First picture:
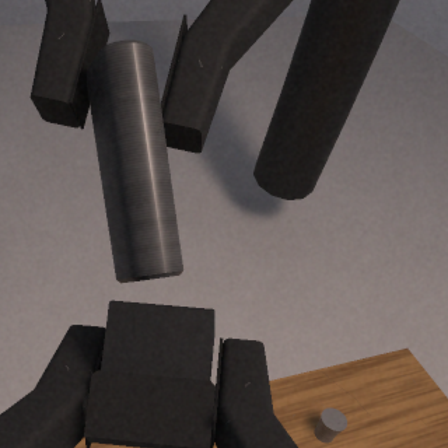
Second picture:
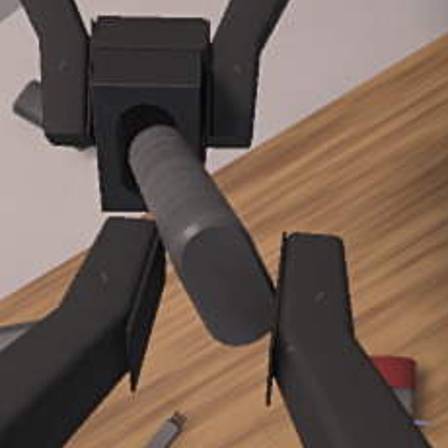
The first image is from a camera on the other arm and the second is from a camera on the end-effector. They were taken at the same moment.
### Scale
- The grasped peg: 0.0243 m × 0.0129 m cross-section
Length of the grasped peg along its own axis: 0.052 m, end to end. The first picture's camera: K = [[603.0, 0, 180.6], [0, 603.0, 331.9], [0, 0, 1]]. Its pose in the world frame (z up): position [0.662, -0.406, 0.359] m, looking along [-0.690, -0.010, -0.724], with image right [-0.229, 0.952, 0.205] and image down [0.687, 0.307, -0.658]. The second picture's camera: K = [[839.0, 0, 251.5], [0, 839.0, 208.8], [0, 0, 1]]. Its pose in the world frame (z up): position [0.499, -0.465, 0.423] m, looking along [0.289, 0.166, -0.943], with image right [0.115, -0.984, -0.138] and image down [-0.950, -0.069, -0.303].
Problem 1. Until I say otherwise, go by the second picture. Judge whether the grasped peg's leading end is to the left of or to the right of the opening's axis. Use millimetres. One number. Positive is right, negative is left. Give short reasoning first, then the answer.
Tip at (171, 176), opening at (147, 152)
Gap along the axis ≈ 9.4 mm
Pushed straight in, it lands at (172, 151)
Its miss has a component of 24.6 px right
Scale that way ≈ 4.59 px/mm
Offset = 24.6 / 4.59 = 5.4 mm
Answer: 5.4
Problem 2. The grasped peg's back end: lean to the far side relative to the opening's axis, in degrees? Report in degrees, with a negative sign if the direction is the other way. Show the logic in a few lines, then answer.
Tip at (171, 176)
50 mm back along its center line: (227, 282)
If it were straight, that would be at (159, 356)
The difference has a component of 64.5 px to the near side
At about 4.39 px/mm, that's 64.5 / 4.39 = 14.7 mm
Its back end leans asin(14.7 / 50) = 17° that way, so its tip points to the far side
Answer: -17
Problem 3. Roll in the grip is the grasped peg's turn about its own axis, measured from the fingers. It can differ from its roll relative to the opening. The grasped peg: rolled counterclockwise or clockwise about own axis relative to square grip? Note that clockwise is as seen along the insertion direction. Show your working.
Across its tip, its midline runs from (148, 188) to (193, 165)
Square in the fingers, that would run from (145, 177) to (196, 175)
So it's rolled about 27° counterclockwise
Answer: Counterclockwise
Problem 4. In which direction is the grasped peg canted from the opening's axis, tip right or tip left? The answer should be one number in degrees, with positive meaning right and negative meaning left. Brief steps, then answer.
Tip at (171, 176)
50 mm back along its center line: (227, 282)
If it were straight, that would be at (159, 356)
The difference has a component of 59.6 px right
At about 6.22 px/mm, that's 59.6 / 6.22 = 9.6 mm
Its back end leans asin(9.6 / 50) = 11° that way, so its tip points left
Answer: -11
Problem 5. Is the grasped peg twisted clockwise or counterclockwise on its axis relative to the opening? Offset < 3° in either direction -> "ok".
Counterclockwise
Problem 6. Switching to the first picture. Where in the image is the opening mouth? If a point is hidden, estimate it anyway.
(167, 319)
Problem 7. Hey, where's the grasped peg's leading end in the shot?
(149, 279)
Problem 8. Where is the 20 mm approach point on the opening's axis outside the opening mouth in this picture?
(176, 239)
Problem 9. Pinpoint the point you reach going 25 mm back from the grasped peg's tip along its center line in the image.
(134, 174)
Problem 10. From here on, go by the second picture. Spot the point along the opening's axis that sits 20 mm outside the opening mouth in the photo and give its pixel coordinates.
(141, 209)
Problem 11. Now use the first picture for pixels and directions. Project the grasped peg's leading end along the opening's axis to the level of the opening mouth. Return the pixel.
(145, 317)
